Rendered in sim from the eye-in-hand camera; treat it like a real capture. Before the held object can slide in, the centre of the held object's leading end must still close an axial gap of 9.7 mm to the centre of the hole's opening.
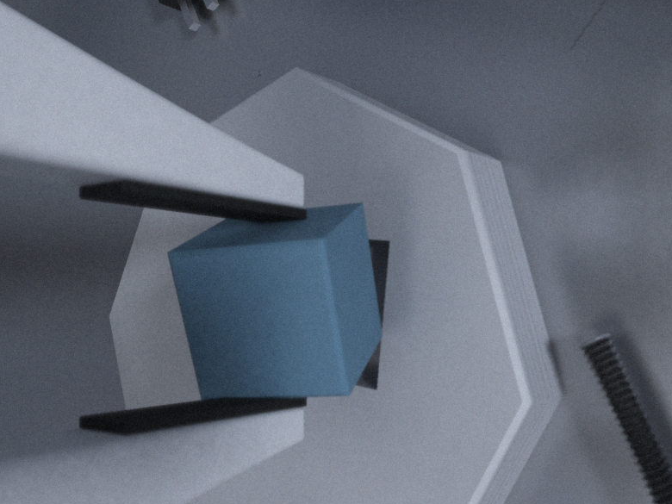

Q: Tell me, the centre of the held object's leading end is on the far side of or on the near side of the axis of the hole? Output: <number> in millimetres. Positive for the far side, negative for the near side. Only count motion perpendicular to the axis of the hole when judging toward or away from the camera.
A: -3.6
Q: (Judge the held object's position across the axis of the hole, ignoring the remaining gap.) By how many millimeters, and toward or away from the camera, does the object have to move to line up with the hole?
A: 3.6 mm away from the camera.
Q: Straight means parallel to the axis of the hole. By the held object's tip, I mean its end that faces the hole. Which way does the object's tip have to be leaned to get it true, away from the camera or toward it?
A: Toward
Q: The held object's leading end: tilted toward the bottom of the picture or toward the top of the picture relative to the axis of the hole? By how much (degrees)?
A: 18° up
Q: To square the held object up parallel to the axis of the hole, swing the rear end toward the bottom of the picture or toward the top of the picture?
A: Up
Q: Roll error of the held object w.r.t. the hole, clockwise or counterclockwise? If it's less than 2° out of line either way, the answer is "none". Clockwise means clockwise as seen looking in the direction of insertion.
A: Counterclockwise
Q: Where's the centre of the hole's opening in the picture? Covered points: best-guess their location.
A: [325, 307]
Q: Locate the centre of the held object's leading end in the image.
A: [308, 274]
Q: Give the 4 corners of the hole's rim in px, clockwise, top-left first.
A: [279, 232], [389, 240], [376, 390], [269, 366]
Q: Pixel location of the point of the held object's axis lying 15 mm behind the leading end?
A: [283, 299]
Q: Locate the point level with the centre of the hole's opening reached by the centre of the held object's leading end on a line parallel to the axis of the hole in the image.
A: [339, 275]
